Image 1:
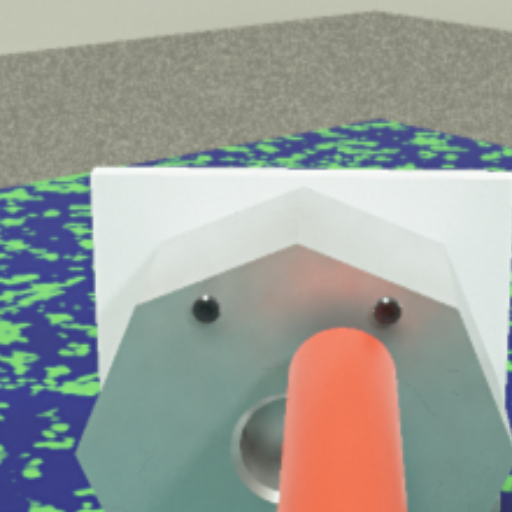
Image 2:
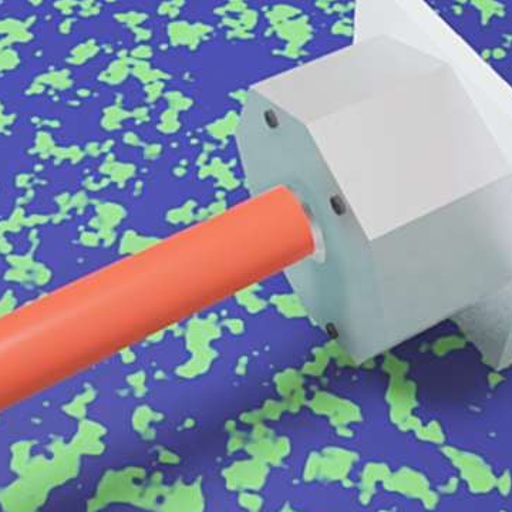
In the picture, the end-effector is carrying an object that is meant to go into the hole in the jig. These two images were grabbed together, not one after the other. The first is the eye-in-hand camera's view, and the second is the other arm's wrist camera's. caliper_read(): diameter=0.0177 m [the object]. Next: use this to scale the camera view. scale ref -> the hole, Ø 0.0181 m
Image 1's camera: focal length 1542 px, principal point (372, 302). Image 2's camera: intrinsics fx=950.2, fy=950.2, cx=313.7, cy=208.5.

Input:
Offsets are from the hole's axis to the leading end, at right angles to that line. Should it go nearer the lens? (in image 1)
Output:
No
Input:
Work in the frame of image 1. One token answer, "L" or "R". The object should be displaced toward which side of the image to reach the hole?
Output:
L
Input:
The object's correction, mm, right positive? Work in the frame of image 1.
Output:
-8 mm
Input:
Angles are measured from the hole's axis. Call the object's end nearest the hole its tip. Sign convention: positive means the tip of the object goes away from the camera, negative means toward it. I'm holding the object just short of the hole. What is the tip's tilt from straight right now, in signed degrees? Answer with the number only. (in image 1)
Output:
-1.8
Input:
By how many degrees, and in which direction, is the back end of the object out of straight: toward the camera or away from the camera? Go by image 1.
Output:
1.8°, away from the camera
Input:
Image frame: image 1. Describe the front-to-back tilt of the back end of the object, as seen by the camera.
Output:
Leaning away from the camera
